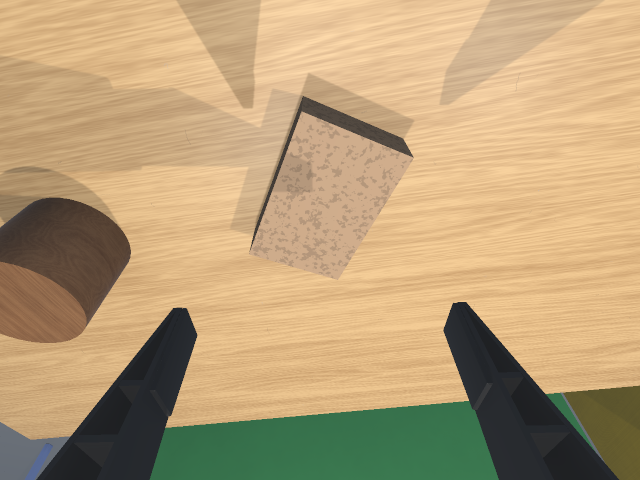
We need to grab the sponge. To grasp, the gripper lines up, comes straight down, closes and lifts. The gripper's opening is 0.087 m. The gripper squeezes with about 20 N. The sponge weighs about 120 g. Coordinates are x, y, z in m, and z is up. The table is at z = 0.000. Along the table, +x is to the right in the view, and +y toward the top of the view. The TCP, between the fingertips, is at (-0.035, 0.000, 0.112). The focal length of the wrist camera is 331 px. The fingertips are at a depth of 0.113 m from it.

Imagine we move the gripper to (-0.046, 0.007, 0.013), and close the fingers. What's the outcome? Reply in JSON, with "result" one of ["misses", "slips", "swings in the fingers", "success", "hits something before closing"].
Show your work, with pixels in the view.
Open fingertips: (222, 172) and (376, 169)
Their height above the table: 0.013 m
Way in: a finger hits the sponge at (382, 167).
Answer: {"result": "hits something before closing"}
